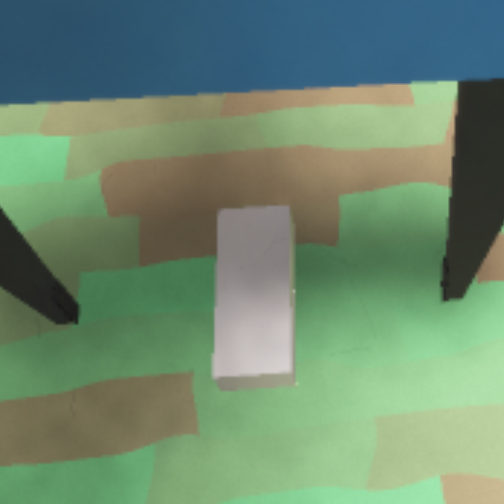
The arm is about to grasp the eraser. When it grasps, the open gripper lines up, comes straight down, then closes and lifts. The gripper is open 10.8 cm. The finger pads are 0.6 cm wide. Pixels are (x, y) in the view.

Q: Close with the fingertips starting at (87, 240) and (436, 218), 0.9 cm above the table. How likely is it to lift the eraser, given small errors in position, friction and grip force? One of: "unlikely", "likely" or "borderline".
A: borderline
